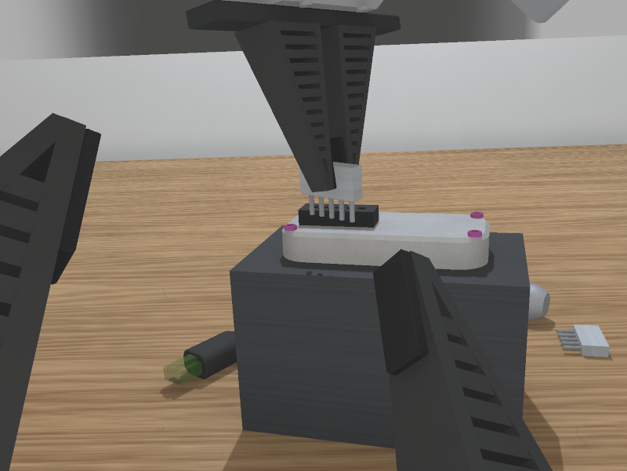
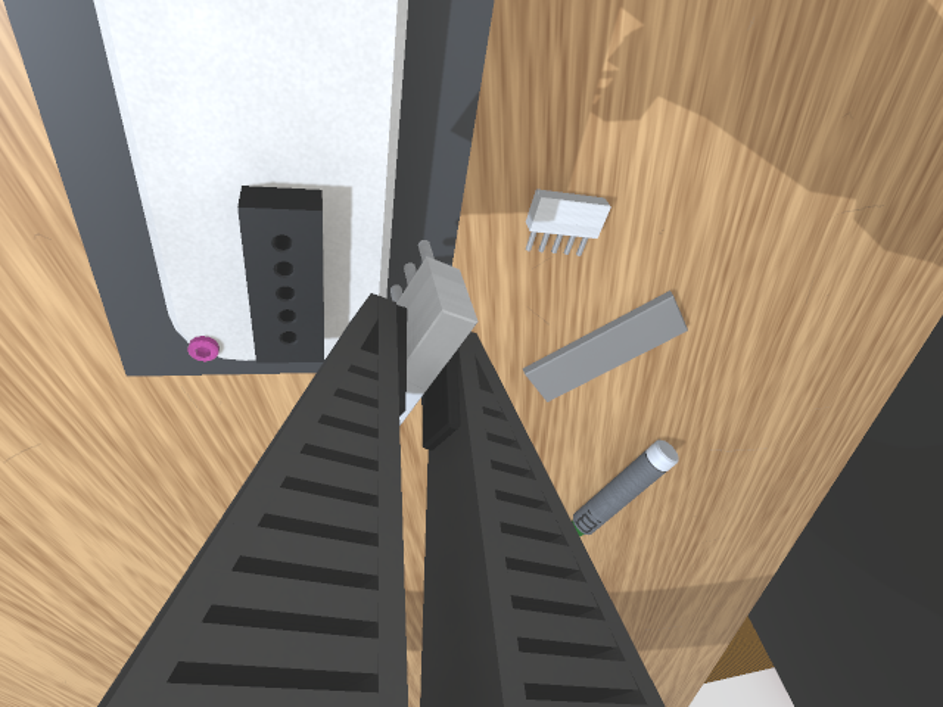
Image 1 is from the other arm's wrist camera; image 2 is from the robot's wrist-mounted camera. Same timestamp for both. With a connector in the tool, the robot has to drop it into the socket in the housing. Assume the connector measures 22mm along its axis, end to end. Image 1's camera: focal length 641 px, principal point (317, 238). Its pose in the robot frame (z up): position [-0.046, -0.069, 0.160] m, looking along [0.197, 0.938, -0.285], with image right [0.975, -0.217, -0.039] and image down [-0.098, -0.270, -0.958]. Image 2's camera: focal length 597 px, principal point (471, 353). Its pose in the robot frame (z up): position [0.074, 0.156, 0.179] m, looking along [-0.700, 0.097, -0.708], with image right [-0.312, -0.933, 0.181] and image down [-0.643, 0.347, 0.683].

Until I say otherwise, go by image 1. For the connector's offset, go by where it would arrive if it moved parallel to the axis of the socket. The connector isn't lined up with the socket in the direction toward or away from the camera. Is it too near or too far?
Too near

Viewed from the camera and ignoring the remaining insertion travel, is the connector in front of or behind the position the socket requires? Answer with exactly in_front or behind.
in_front

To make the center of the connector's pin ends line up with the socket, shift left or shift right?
Right

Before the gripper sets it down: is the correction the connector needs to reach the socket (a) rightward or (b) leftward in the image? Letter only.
a

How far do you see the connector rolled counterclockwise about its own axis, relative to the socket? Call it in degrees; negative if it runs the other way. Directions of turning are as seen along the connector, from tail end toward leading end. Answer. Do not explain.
-24

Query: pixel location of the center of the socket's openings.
(338, 207)

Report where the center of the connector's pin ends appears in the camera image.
(331, 217)

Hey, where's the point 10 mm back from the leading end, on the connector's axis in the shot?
(330, 193)

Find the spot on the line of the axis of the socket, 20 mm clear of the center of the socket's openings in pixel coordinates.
(337, 161)

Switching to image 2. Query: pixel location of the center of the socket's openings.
(286, 294)

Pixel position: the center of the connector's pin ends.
(395, 289)

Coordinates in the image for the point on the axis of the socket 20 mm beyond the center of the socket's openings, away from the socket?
(281, 376)

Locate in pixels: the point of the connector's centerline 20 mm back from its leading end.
(413, 368)

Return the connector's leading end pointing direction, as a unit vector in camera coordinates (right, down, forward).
[-0.22, -0.68, 0.70]

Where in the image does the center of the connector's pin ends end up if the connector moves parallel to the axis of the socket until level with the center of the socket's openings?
(395, 288)

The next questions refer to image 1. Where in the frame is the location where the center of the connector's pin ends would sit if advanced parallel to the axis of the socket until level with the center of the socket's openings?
(331, 218)
